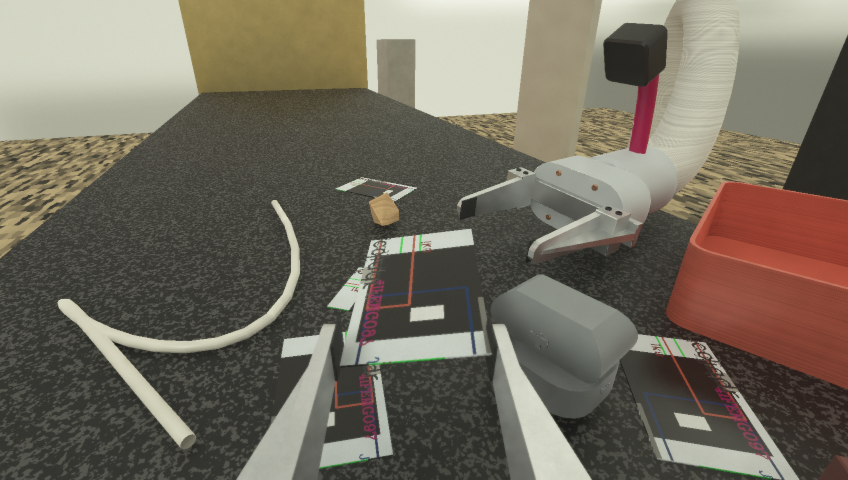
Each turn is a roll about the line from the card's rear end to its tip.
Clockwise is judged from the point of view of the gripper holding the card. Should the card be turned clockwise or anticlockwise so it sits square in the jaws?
Clockwise

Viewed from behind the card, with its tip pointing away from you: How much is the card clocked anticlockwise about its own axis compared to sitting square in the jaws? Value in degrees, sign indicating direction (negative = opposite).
9

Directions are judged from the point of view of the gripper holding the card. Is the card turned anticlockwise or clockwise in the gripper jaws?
Anticlockwise

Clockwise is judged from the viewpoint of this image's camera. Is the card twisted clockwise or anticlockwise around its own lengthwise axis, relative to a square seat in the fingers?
Anticlockwise
